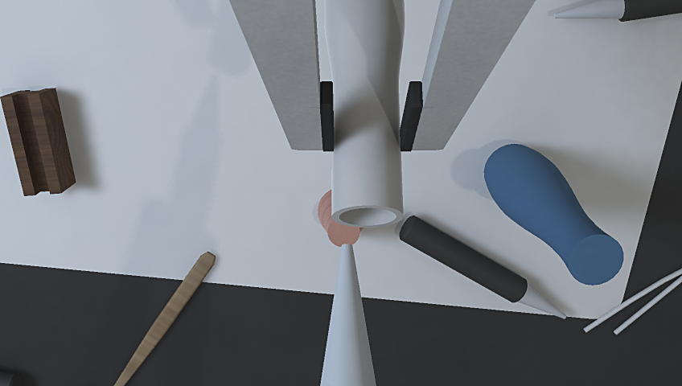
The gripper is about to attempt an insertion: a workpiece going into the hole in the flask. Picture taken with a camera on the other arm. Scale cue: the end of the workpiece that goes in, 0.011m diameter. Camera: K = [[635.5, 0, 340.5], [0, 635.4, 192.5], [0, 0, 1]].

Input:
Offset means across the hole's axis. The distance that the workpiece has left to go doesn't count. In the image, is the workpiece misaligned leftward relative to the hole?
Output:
Yes
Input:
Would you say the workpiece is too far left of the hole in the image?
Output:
Yes
